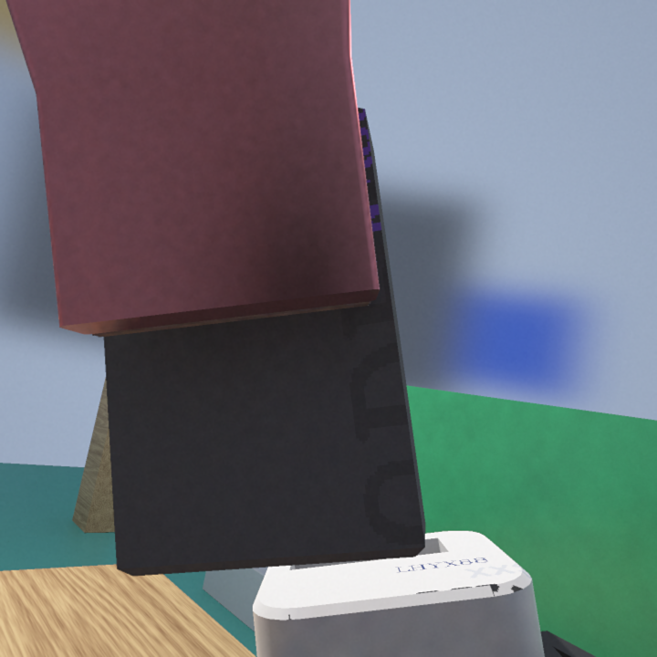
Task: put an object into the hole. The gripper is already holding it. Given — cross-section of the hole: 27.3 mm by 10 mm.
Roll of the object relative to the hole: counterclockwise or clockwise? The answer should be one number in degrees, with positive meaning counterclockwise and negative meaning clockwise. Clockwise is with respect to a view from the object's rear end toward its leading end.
-10
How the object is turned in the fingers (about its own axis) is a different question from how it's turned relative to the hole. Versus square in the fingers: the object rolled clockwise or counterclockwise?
clockwise
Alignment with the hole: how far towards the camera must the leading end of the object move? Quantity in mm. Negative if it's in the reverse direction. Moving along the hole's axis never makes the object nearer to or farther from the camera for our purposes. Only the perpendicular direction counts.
-52.6
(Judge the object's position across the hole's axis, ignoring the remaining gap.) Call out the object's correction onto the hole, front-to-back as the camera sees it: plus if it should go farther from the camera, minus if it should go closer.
+52.6 mm
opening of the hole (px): [367, 553]
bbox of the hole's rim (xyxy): [289, 537, 449, 570]
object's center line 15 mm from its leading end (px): [261, 383]
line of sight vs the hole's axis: 75°
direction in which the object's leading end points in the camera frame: [0.12, 0.98, -0.15]
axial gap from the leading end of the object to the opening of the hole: 14.4 mm
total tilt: 0°
